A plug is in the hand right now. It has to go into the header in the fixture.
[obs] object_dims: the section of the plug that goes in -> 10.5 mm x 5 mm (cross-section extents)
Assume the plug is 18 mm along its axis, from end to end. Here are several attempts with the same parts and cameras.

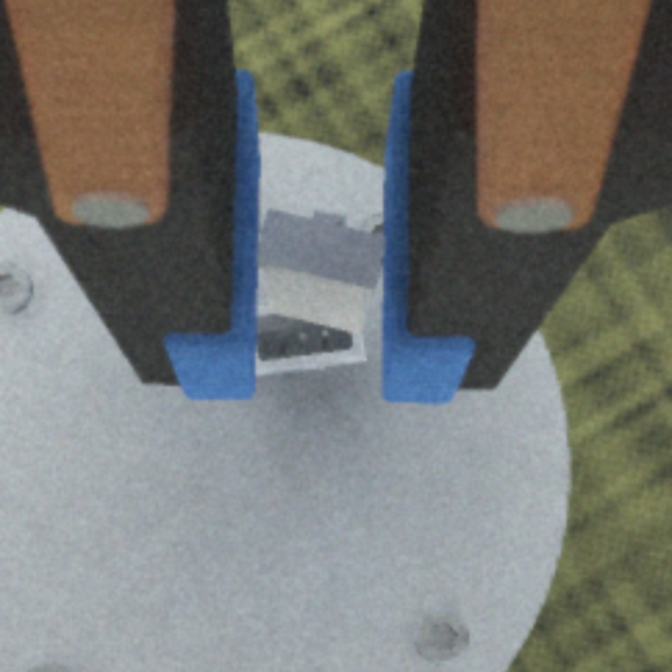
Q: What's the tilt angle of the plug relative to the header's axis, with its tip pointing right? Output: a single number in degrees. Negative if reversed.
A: 0
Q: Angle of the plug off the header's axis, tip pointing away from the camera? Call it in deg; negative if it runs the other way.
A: 0
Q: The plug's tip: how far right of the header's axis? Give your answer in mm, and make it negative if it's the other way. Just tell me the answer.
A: 1.9
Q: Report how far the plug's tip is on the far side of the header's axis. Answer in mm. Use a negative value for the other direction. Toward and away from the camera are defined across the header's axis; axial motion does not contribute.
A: 1.4
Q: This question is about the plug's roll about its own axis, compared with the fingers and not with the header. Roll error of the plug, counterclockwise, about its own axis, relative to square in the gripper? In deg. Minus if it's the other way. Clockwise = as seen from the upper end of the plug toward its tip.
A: -13
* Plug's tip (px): [319, 302]
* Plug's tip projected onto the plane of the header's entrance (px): [319, 321]

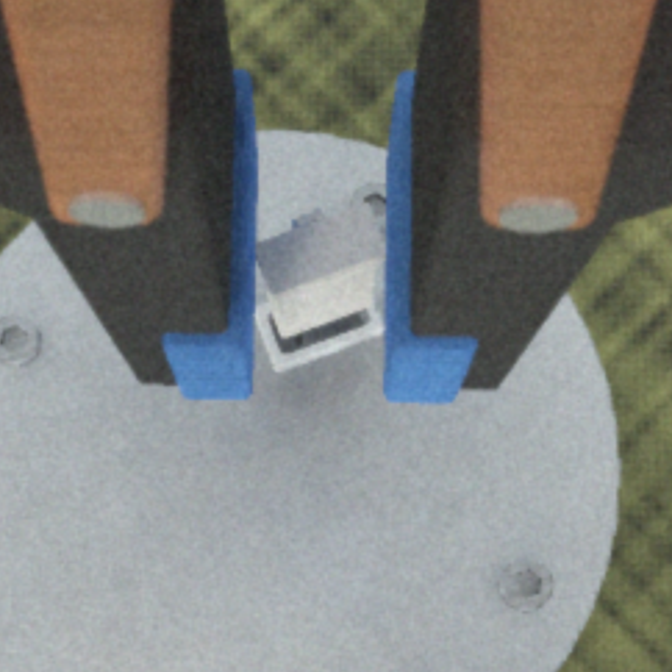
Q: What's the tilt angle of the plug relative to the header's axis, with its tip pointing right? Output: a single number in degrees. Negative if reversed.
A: 0
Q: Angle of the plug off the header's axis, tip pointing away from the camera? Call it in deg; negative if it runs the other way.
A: 0
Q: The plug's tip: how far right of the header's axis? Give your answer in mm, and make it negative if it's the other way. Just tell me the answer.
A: 0.0
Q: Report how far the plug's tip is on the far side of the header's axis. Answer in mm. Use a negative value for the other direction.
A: -0.1
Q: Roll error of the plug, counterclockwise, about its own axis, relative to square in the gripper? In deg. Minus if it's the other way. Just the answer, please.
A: 22
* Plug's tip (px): [319, 302]
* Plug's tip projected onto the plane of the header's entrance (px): [318, 318]

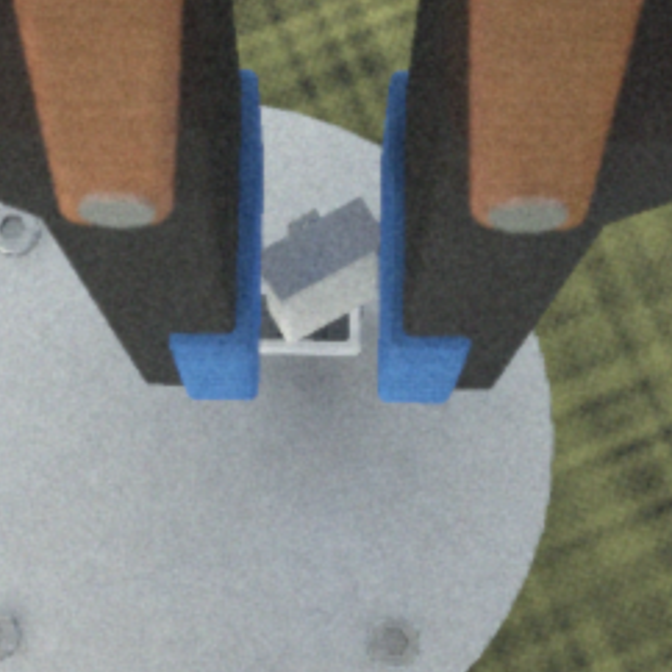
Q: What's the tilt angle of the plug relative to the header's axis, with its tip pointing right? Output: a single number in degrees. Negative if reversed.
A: 0
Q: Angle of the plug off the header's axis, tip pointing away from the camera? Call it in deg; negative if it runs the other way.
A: 0
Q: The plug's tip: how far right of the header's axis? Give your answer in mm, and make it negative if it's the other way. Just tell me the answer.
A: 2.0
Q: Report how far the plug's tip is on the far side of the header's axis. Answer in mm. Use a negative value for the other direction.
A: 0.1
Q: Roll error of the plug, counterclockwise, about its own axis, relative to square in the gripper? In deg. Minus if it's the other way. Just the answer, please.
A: 30
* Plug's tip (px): [320, 303]
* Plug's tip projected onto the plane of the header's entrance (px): [319, 316]

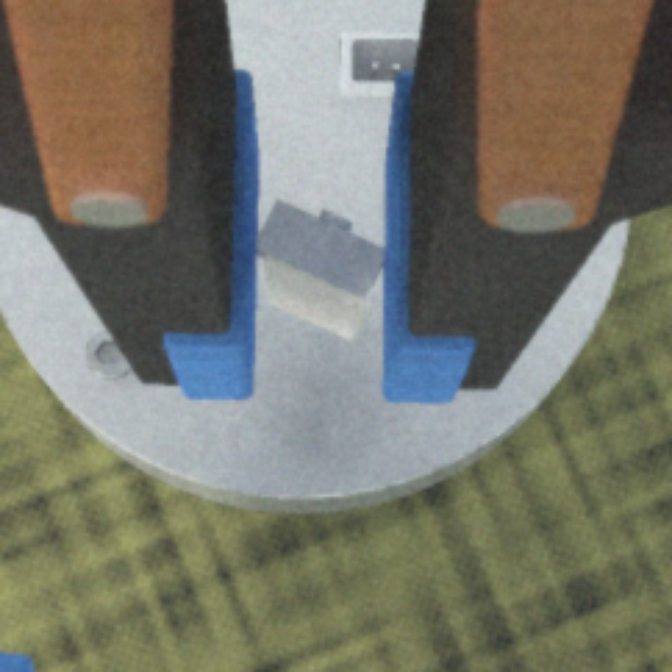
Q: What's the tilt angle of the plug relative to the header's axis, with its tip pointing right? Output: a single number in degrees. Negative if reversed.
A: 0
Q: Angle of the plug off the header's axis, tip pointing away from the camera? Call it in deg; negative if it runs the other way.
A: -2
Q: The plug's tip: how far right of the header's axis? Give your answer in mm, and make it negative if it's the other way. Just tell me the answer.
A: -6.2
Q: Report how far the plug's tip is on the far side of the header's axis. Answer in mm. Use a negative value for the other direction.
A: -33.3
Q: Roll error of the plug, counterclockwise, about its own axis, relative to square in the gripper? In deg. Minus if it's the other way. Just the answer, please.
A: -25
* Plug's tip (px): [319, 302]
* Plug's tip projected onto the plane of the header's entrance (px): [318, 329]

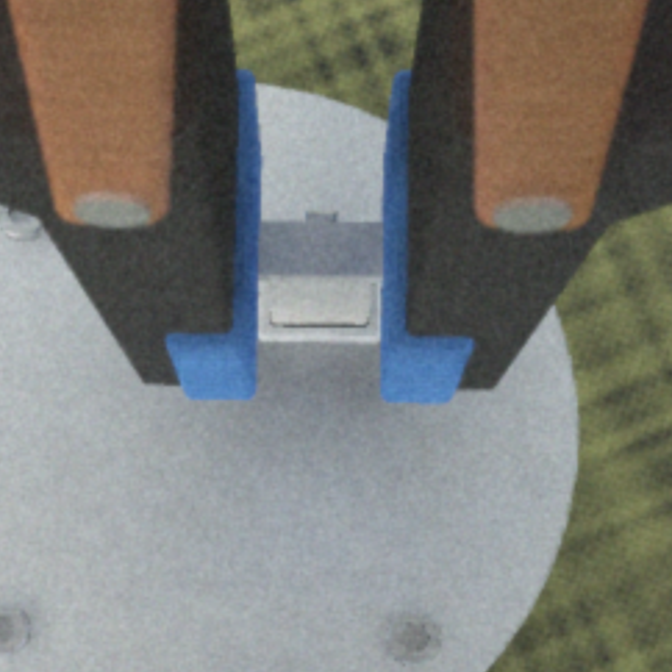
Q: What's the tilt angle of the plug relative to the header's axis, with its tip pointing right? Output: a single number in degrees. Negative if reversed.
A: 0
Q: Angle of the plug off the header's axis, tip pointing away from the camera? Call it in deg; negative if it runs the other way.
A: 0
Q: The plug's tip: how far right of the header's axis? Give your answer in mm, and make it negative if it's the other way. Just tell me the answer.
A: 0.0
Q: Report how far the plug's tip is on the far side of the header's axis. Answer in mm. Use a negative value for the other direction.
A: 0.0
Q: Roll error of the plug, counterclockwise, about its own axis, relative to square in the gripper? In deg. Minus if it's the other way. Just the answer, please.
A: 0
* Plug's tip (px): [319, 302]
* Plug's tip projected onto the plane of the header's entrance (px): [319, 303]

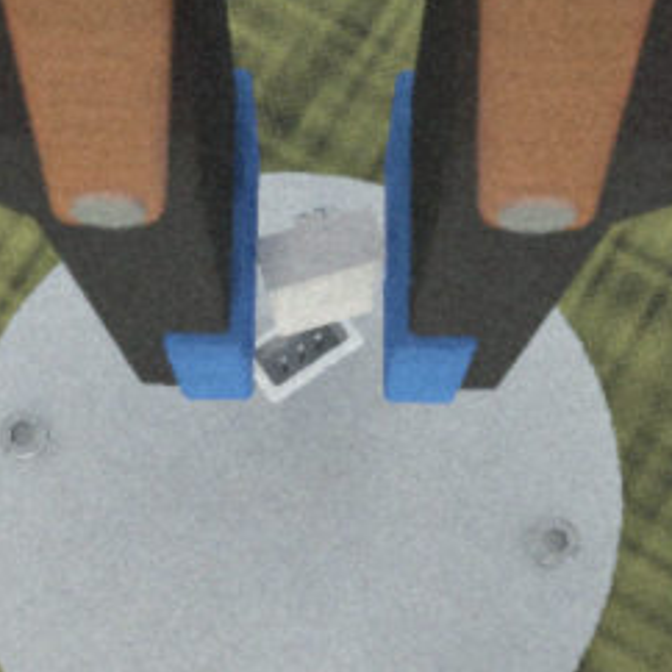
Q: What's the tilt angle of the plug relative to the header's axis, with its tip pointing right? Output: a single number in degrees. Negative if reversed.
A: 0
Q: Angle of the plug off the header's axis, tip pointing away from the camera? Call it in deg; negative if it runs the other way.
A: 0
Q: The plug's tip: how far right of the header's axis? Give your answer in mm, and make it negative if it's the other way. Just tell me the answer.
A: 2.2
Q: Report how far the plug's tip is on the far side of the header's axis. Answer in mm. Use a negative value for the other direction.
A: 0.3
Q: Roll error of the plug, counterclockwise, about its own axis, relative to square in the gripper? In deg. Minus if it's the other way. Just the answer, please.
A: 18
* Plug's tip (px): [319, 303]
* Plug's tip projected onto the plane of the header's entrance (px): [319, 341]

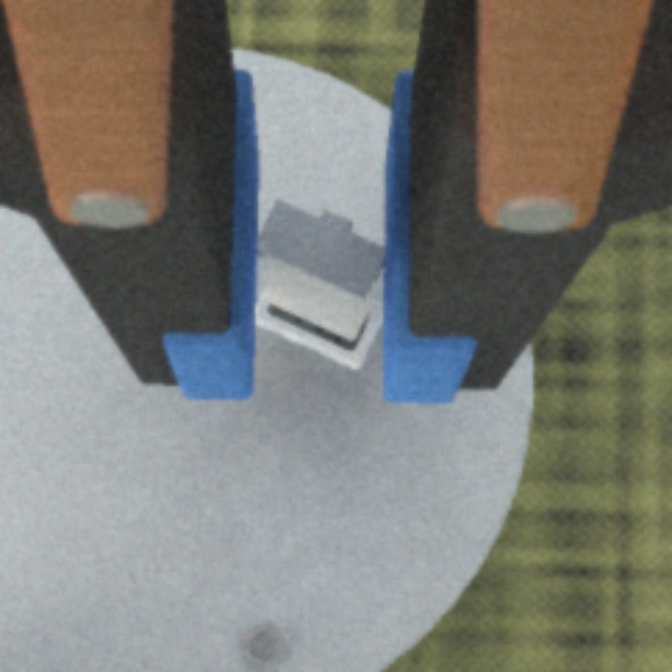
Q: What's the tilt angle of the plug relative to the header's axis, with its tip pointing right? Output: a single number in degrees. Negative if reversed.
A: 0
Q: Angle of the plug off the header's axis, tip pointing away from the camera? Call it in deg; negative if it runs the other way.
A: 0
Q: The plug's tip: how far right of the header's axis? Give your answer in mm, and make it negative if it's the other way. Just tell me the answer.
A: 0.0
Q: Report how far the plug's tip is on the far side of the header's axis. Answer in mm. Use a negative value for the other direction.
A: 0.0
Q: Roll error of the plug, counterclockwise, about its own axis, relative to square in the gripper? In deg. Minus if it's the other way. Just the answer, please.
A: -25
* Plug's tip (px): [319, 302]
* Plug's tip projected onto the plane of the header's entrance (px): [319, 311]

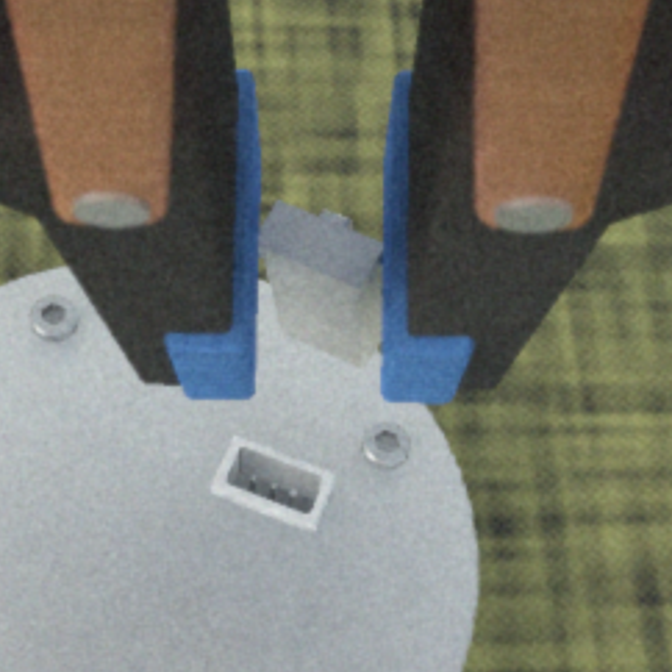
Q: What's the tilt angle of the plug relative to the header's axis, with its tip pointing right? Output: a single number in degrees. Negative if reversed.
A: 11
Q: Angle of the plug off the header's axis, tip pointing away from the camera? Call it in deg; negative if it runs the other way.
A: 4
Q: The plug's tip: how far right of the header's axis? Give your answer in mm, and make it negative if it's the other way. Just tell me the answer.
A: 3.0
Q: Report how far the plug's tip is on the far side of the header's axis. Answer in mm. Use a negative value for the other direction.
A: 8.8
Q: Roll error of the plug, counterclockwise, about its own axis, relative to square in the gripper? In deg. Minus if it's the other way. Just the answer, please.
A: -28
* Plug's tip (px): [332, 333]
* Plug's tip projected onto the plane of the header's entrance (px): [312, 421]
